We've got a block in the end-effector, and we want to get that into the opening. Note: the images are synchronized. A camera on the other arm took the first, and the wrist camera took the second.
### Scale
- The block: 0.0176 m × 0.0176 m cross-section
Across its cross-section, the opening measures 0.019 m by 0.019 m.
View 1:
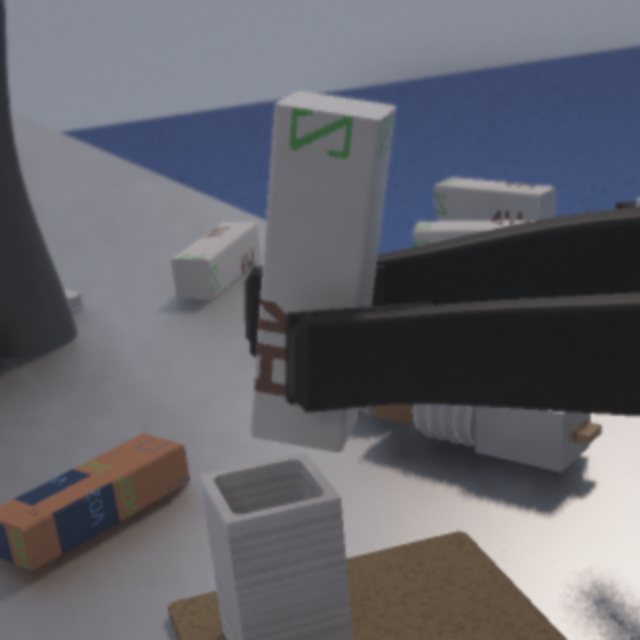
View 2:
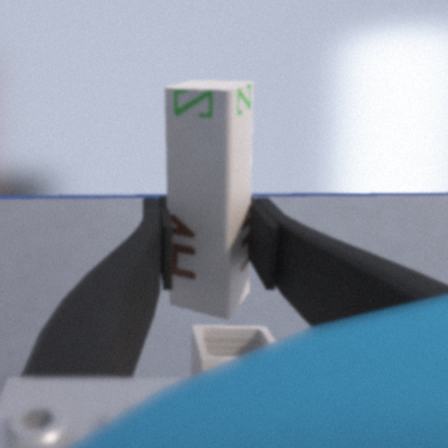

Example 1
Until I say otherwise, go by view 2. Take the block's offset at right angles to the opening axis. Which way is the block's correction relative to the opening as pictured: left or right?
Right
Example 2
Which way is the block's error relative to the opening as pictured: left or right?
Left
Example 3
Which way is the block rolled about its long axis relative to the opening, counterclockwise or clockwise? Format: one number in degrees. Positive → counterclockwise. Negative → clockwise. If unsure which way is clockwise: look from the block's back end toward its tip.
-30
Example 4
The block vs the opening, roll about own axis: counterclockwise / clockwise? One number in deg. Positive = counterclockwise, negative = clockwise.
-30
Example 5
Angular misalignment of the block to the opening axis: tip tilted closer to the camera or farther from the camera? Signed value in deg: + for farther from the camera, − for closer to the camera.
+10
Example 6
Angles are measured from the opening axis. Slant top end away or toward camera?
away
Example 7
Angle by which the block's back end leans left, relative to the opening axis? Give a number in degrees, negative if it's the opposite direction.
+1
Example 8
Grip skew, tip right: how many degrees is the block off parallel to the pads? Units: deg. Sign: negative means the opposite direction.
+2
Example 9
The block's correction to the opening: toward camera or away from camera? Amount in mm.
Away from camera, 8.1 mm.
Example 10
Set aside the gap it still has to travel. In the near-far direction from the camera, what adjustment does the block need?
Move it farther from the camera.
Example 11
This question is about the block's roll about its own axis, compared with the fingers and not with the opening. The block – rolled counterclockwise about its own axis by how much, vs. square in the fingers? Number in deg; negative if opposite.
-30
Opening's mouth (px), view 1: (268, 485)
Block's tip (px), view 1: (305, 427)
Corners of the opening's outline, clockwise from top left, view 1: (211, 476), (298, 457), (327, 495), (234, 516)
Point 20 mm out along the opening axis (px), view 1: (257, 395)
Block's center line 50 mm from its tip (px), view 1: (331, 161)
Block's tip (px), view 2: (209, 297)
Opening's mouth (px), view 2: (236, 341)
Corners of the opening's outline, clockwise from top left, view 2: (199, 327), (260, 328), (278, 357), (208, 355)
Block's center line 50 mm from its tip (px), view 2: (209, 120)
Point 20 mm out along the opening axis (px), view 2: (238, 274)
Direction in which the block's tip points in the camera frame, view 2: [0.04, 0.97, 0.24]
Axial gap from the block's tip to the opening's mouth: 15.5 mm
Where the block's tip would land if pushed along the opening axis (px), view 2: (208, 350)
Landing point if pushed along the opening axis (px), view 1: (312, 498)
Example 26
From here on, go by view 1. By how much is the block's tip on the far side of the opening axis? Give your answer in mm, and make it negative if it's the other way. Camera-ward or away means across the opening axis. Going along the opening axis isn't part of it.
-7.4
